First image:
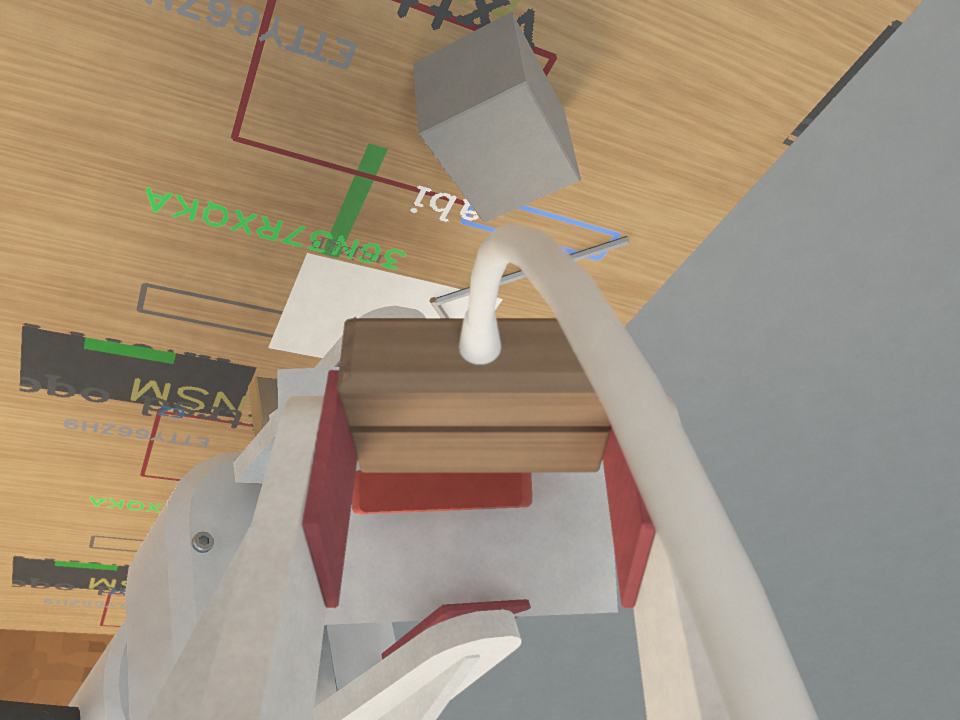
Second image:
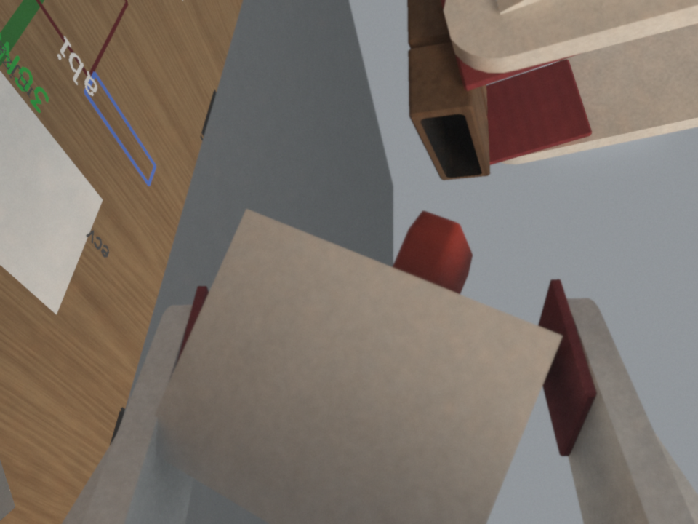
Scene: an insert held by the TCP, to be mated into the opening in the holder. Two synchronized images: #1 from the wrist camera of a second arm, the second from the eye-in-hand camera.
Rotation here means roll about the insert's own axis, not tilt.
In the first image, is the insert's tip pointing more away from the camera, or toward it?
toward
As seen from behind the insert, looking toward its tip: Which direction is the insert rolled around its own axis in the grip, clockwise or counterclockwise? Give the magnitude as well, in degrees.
14° counterclockwise
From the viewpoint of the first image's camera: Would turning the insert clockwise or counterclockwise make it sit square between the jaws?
counterclockwise
